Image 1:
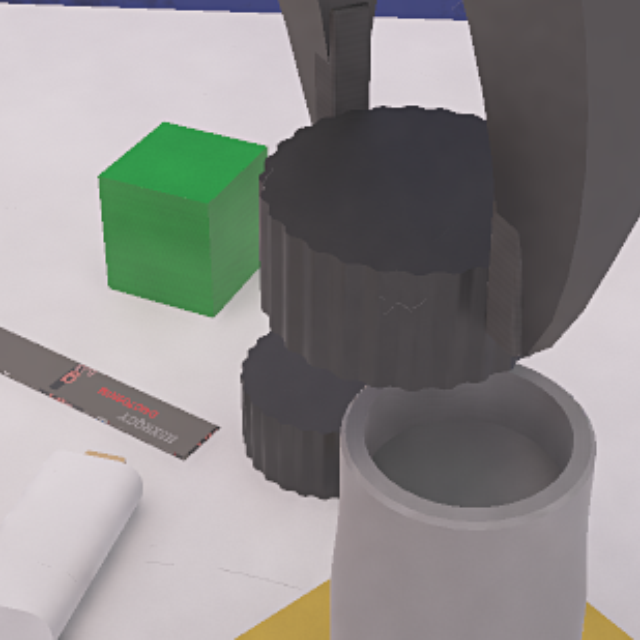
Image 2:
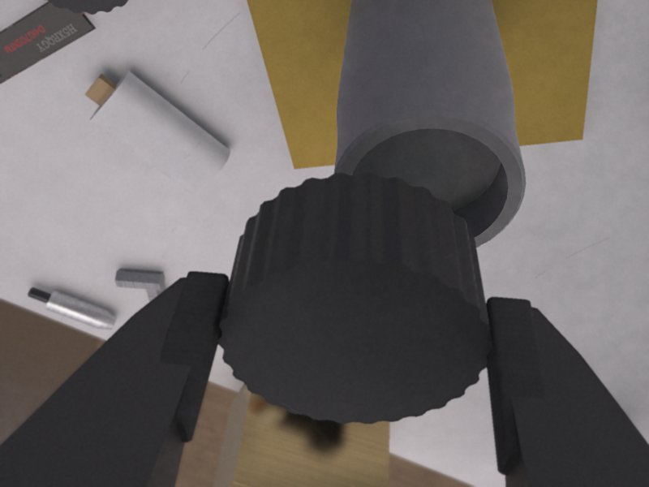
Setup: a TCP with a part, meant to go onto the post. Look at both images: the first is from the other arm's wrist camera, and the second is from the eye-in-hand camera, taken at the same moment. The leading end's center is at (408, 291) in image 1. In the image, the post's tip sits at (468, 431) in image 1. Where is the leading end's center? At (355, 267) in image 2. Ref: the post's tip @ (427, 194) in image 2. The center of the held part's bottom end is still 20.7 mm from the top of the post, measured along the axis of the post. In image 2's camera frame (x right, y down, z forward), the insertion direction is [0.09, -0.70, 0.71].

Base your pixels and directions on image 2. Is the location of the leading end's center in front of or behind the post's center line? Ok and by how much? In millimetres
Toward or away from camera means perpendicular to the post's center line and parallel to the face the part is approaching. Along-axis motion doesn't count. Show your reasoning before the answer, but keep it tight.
Image 2: leading end at (355, 267), post at (427, 194)
Image 1: leading end at (408, 291), post at (468, 431)
Let g be the gap along the axis, d the offset away from image 2's camera, and s the offset to the right in image 2
s ≈ -15.2 mm
In image 2 it looks 14.4 mm out along the axis: 0.64 g + 0.77 d + 0.06 s = 14.4
In image 1 it looks 22.2 mm out along the axis: 0.75 g - 0.41 d - 0.51 s = 22.2
Solving: g = 20.7 mm, d = 2.7 mm
Final answer: 2.7 mm behind

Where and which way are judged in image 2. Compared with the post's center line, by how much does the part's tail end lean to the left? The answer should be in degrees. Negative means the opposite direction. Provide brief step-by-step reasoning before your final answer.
Leading end at (355, 267)
20 mm back along its center line: (353, 344)
If it were straight, that would be at (350, 344)
The difference has a component of 3.4 px to the right
At about 5.35 px/mm, that's 3.4 / 5.35 = 0.6 mm
Its tail end leans asin(0.6 / 20) = 2° that way, so its leading end points to the left
Final answer: -2
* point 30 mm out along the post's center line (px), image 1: (478, 286)
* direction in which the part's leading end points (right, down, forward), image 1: [-0.06, 0.86, 0.51]
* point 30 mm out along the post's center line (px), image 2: (431, 293)
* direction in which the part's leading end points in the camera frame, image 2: [0.06, -0.69, 0.72]
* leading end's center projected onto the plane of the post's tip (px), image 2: (360, 203)
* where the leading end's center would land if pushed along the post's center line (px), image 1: (405, 387)
